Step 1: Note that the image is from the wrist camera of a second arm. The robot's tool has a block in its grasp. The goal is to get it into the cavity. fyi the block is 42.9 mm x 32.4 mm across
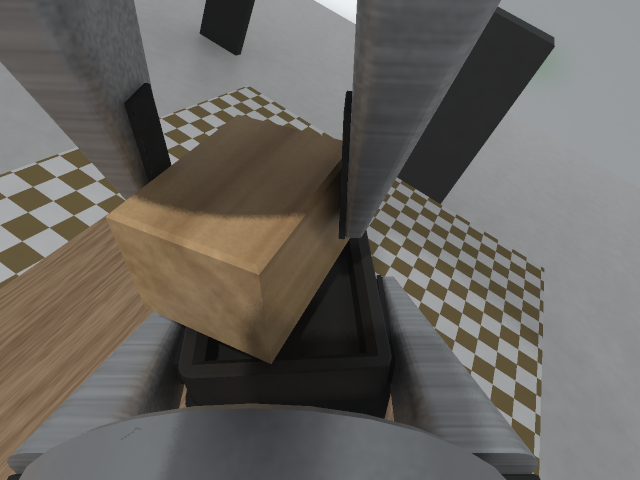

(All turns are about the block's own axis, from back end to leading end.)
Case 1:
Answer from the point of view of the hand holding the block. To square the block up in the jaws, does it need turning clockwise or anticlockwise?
Anticlockwise
